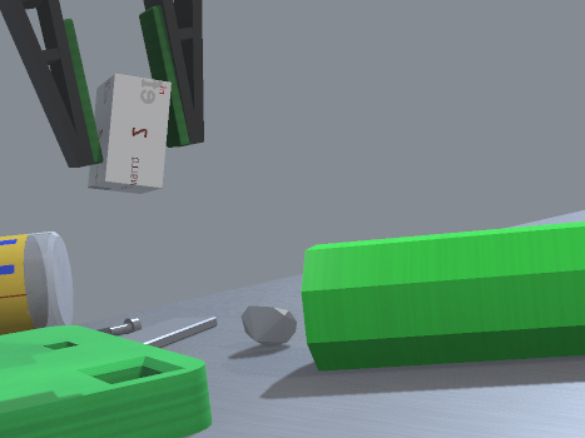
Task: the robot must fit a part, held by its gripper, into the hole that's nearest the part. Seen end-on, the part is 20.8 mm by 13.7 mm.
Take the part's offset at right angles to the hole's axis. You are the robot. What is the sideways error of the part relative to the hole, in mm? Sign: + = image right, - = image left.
+4.0 mm
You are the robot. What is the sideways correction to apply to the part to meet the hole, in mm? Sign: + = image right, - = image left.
-4.0 mm
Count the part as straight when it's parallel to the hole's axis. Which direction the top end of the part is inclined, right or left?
It is inclined to the right.
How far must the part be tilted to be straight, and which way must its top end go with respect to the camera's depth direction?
6.2 degrees, top end toward the camera
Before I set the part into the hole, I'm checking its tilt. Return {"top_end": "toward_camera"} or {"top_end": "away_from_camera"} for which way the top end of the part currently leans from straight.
{"top_end": "away_from_camera"}
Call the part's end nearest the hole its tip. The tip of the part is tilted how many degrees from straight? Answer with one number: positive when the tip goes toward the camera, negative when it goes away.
+6.2°
